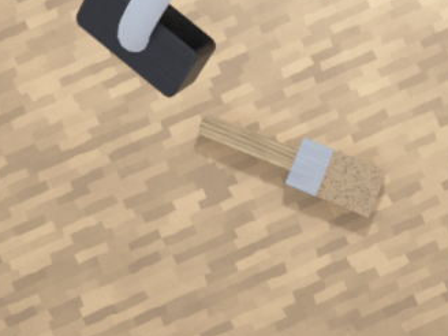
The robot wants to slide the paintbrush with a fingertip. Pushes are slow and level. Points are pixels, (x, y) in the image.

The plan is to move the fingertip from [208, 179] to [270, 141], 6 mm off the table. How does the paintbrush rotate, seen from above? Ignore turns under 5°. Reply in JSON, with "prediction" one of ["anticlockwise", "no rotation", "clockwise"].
{"prediction": "clockwise"}
